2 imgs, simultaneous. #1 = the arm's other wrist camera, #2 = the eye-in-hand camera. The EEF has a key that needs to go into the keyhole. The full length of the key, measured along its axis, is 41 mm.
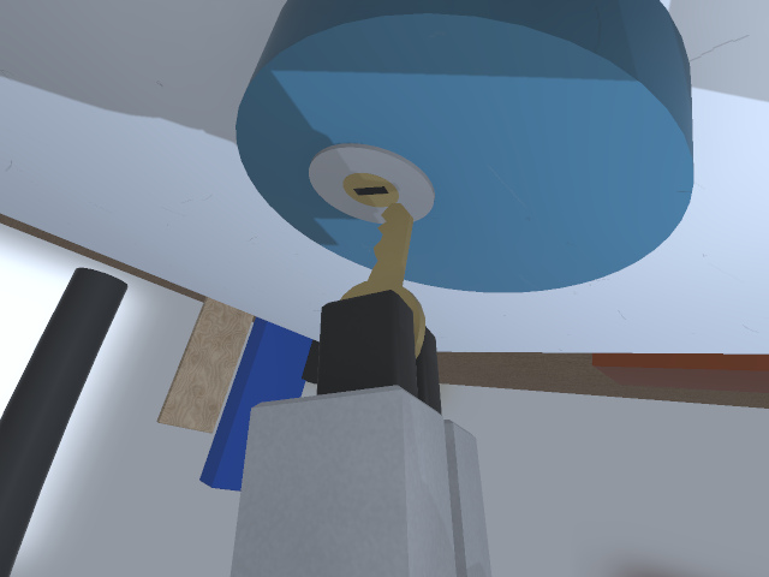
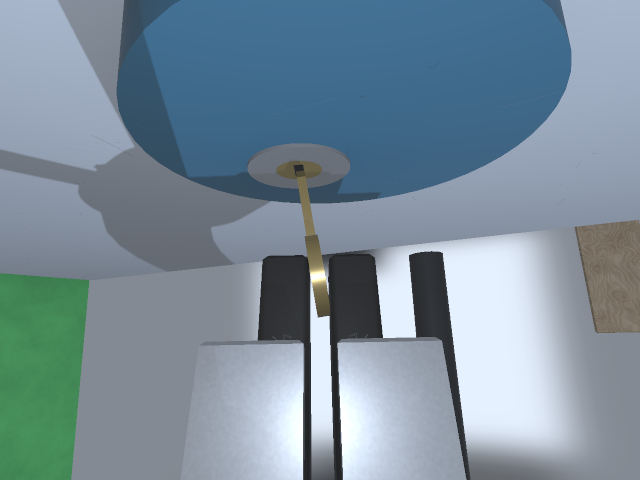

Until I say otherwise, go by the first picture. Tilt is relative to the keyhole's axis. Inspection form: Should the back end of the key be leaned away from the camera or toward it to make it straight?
The back end should be leaned 6° toward the camera.
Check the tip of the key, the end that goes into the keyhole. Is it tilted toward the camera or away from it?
Toward the camera
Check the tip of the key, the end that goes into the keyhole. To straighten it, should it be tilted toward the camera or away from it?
Away from it
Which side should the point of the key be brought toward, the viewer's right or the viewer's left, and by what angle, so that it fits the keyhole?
The viewer's right, 4°
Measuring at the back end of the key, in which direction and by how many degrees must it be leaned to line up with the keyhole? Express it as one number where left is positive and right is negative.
+4°
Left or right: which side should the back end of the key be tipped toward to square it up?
Left
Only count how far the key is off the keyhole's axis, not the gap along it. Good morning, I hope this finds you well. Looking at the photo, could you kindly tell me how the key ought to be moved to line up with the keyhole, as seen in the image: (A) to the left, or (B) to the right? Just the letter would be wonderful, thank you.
A
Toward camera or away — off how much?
4 mm toward the camera.
